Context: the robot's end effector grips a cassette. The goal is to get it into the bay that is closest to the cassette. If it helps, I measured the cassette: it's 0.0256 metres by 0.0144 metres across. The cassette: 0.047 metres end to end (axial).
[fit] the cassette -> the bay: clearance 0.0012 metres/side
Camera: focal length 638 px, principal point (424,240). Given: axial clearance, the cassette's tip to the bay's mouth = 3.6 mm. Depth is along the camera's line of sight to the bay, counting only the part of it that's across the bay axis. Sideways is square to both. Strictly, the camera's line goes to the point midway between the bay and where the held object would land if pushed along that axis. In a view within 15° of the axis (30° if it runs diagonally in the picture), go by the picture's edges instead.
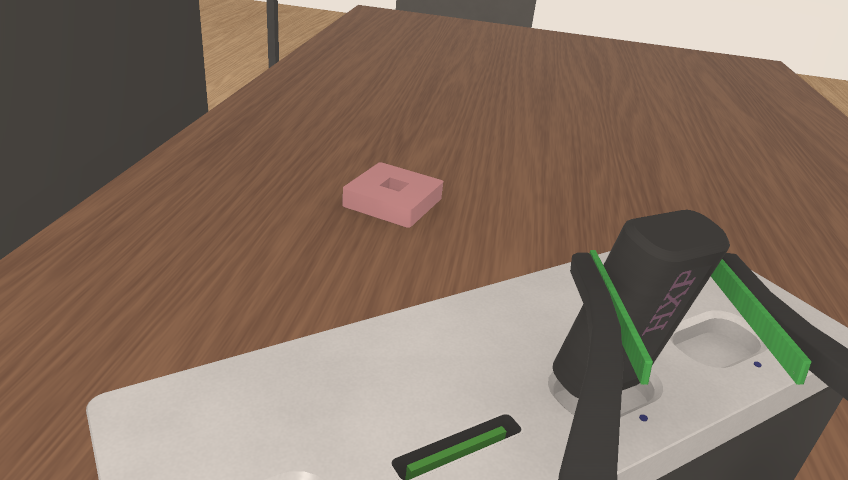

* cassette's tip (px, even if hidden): (596,374)
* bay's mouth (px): (605,384)
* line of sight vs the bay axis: 50°
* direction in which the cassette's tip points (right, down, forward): [-0.22, 0.78, 0.59]
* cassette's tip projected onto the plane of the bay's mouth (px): (593,384)
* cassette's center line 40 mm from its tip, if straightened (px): (638,240)
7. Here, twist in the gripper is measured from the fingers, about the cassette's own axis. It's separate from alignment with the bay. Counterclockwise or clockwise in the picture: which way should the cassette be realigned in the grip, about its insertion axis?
clockwise
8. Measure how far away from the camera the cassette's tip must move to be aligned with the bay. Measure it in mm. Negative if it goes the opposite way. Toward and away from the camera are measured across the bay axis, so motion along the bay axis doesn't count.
+2.0
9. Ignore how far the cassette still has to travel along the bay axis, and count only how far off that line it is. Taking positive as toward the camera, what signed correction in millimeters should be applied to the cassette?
-2.0 mm
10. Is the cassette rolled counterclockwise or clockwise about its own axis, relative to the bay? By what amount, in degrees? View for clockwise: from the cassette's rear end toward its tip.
0°
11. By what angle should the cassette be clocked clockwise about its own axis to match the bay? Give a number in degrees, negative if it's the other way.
0
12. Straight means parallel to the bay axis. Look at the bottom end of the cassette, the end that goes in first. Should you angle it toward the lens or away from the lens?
toward
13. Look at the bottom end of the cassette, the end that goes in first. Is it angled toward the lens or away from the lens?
away
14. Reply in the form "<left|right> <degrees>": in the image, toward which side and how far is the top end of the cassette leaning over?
right 9
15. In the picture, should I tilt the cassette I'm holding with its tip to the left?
No
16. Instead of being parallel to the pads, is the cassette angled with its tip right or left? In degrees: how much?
left, 13°
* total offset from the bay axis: 3.6 mm
